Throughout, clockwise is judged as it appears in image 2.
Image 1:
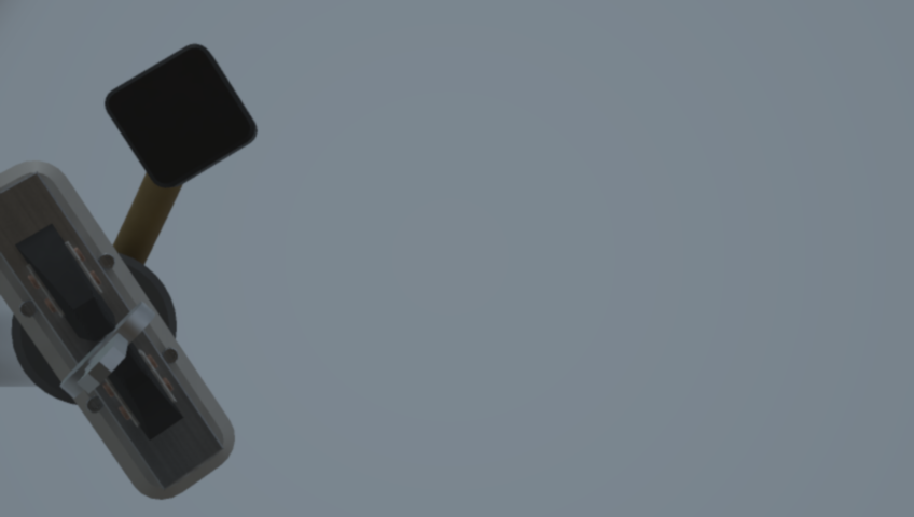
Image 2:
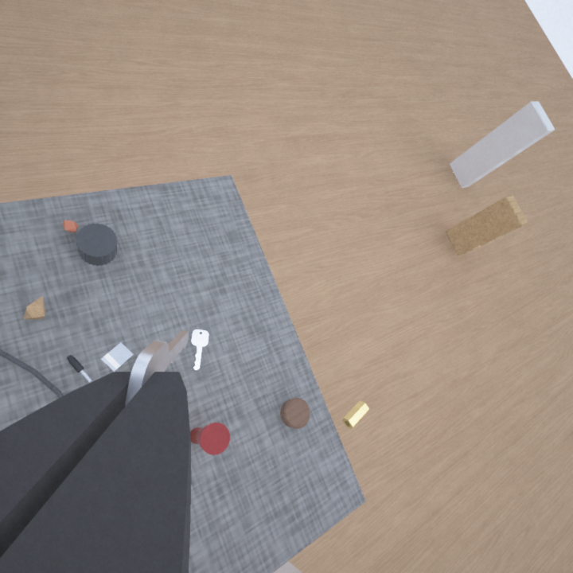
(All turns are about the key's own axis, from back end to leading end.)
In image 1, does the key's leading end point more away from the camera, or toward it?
Toward
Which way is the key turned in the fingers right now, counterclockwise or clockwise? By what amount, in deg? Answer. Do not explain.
Clockwise, 14°
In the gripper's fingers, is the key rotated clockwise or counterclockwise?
Clockwise
